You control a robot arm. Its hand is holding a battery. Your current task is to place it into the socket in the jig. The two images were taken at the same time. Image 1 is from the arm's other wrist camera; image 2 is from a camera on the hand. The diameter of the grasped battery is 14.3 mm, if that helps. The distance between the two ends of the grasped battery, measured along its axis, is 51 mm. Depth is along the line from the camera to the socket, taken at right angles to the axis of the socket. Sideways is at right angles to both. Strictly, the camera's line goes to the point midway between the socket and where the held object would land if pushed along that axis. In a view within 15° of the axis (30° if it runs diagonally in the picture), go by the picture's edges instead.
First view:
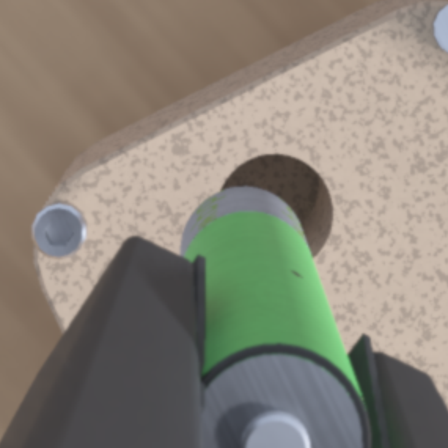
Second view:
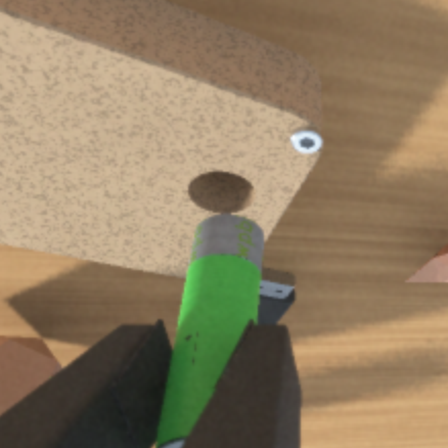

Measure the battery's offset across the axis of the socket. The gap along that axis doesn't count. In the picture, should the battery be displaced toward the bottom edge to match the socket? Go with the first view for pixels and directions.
No
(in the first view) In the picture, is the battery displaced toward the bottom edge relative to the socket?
Yes
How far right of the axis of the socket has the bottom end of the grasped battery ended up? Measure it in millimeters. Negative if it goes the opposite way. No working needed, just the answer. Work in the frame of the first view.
-5
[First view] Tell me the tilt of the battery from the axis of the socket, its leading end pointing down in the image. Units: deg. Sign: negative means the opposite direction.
-2
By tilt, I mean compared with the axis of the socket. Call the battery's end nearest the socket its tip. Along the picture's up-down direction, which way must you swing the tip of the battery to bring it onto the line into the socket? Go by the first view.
Downward
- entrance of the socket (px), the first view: (274, 213)
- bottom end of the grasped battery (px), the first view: (242, 248)
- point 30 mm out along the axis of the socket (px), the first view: (291, 277)
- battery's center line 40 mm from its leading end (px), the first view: (265, 389)
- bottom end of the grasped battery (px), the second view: (230, 234)
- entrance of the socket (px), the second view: (222, 193)
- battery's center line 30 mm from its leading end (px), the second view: (214, 353)
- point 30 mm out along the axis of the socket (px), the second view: (211, 297)
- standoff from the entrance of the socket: 16 mm
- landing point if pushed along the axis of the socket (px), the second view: (234, 183)
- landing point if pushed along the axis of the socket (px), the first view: (238, 218)
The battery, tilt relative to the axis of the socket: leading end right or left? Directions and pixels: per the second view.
right
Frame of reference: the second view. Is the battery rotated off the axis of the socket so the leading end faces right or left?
right
